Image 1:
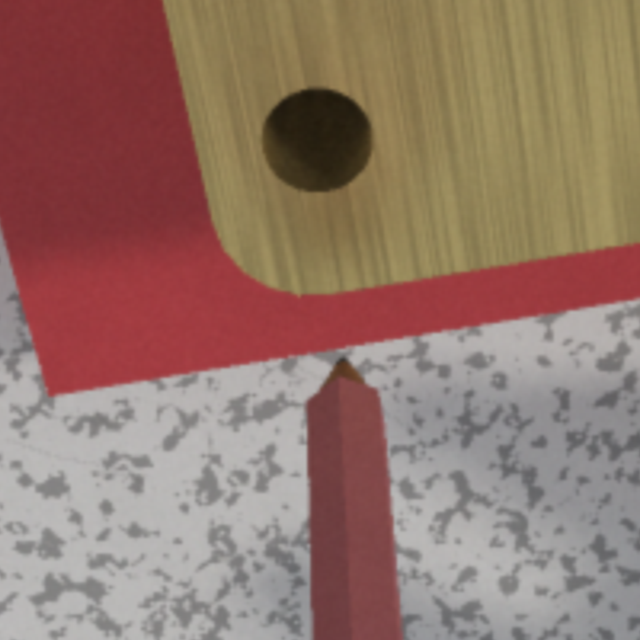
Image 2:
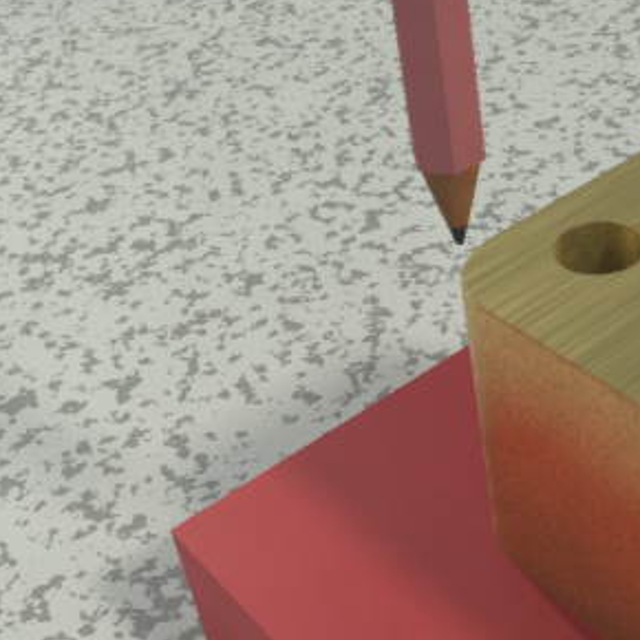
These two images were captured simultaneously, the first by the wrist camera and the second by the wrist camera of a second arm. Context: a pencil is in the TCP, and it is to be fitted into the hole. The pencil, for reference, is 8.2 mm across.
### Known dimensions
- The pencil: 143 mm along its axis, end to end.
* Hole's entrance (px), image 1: x=317, y=140
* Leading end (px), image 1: x=343, y=360
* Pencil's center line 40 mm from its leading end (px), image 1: x=354, y=577
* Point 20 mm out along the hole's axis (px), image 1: x=324, y=228
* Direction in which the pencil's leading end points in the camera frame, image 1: [-0.07, -0.55, 0.83]
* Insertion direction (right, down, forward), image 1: [-0.08, -0.56, 0.82]
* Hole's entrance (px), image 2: x=598, y=247
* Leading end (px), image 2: x=460, y=243
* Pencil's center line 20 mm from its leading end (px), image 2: x=439, y=78
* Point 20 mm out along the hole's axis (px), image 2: x=588, y=101
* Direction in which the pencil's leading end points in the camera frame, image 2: [0.10, 0.85, 0.51]
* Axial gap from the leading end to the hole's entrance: 10 mm
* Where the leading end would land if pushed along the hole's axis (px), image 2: x=470, y=318
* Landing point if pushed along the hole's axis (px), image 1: x=339, y=312

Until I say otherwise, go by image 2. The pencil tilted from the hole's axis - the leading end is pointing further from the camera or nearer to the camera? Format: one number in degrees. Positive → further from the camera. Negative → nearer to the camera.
-1.2

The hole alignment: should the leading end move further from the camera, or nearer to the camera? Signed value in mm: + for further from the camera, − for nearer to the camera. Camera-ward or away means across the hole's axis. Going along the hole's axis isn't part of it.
+11

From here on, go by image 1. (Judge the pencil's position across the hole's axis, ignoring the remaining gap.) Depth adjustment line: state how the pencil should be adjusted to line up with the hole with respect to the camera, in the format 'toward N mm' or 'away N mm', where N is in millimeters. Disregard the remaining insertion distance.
toward 19 mm
